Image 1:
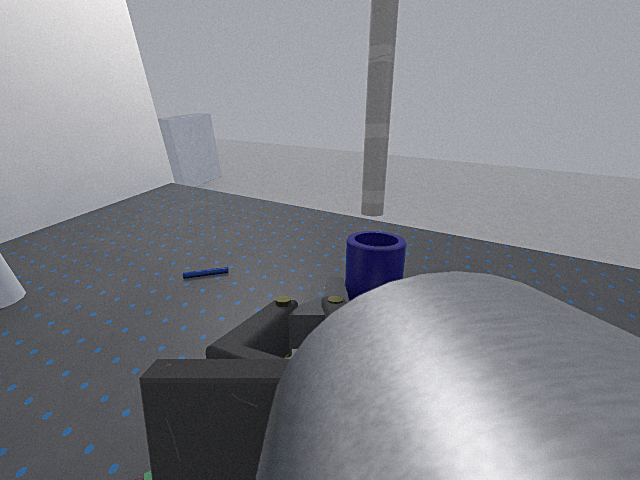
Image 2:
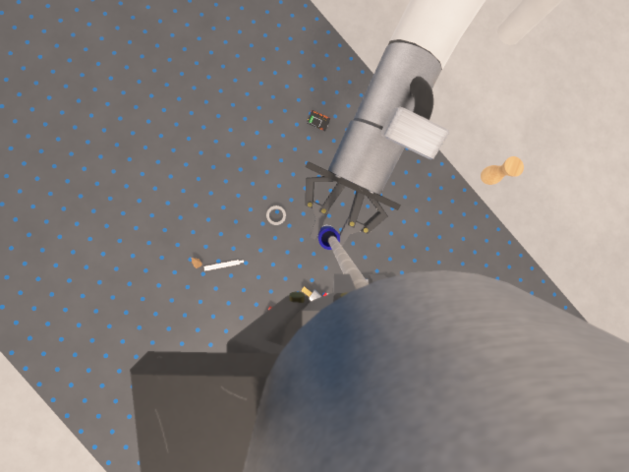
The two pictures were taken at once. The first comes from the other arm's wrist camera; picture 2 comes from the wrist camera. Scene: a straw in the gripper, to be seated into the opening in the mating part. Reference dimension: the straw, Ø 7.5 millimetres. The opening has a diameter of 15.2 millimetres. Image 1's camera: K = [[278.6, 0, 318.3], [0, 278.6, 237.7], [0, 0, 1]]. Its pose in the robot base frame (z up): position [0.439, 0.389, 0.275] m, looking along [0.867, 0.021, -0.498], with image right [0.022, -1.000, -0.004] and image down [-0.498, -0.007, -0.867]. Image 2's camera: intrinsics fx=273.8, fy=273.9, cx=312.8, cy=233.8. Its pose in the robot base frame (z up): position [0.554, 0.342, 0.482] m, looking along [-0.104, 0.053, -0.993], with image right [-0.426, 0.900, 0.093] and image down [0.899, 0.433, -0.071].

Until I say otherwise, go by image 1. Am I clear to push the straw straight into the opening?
Yes. It's lined up and straight, so push it straight in.
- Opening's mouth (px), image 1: (376, 239)
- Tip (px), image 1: (371, 213)
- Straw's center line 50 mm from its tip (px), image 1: (382, 38)
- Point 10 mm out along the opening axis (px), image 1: (378, 211)
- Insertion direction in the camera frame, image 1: [0.00, 0.95, 0.32]
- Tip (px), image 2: (332, 240)
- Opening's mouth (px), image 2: (329, 239)
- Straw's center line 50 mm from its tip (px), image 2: (337, 249)
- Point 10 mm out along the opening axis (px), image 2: (330, 240)
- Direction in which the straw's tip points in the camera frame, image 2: [-0.01, -0.11, 0.99]
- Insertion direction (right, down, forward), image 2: [-0.01, -0.11, 0.99]
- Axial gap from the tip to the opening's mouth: 9.3 mm
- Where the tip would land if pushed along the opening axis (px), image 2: (331, 239)
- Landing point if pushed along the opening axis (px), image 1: (370, 239)
